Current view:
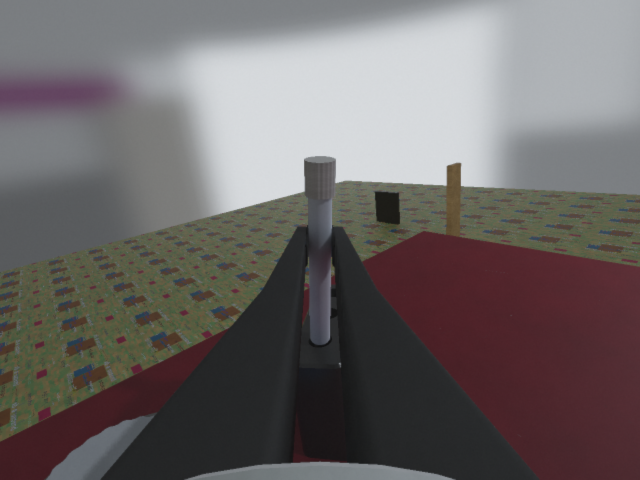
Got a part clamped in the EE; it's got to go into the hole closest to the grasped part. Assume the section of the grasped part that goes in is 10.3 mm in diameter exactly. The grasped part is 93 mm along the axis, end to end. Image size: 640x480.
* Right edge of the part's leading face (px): [328, 338]
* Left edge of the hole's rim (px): [308, 341]
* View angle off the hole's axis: 55 degrees
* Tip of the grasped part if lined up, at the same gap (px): [320, 338]
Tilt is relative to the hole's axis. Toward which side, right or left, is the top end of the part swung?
right
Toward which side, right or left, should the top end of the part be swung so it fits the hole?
left
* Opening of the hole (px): [320, 340]
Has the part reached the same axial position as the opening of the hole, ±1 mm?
Yes
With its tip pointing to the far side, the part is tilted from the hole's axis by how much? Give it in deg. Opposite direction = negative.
8
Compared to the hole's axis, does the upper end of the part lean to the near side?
Yes
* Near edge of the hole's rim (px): [321, 347]
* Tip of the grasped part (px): [320, 338]
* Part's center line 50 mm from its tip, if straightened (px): [307, 249]
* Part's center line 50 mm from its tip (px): [320, 254]
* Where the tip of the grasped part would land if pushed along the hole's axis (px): [320, 340]
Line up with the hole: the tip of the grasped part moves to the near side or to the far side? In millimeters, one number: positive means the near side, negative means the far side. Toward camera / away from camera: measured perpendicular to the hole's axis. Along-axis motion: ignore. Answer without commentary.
0.0
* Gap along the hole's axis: 0.9 mm
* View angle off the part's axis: 47 degrees
